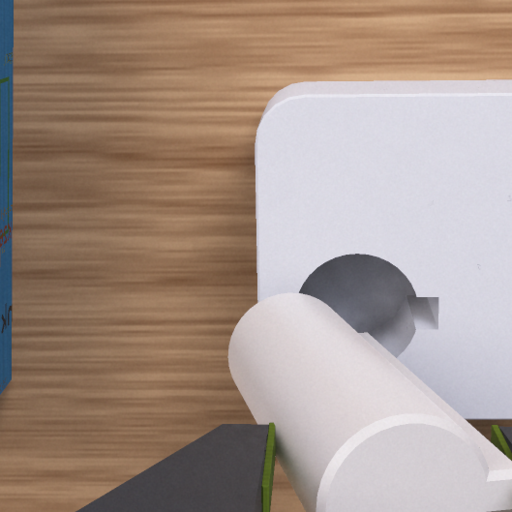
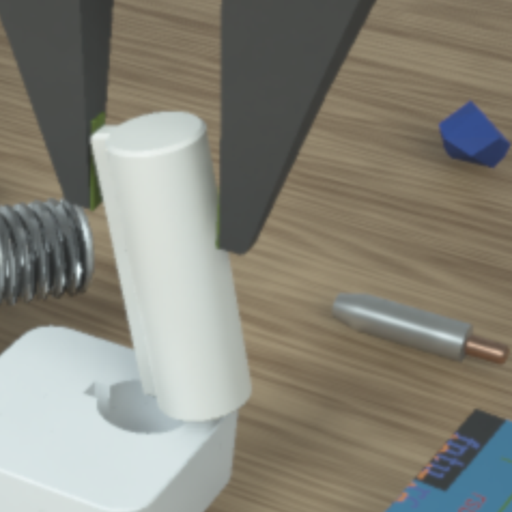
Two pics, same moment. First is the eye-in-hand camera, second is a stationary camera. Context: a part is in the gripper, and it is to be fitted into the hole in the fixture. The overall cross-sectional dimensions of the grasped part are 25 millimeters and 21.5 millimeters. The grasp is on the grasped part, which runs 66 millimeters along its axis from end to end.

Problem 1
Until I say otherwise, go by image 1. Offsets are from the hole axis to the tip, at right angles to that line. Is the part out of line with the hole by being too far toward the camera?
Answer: No

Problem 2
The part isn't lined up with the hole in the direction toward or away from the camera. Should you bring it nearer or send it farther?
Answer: Nearer

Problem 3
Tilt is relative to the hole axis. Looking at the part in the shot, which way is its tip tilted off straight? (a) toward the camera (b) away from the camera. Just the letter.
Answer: b

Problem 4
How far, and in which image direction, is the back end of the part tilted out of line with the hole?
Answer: 14° to the right

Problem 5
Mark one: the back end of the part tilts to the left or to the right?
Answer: right

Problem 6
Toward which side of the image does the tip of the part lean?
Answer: Left

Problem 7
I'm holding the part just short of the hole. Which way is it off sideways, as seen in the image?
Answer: Left.

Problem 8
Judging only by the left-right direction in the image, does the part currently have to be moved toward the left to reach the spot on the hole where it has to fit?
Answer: No
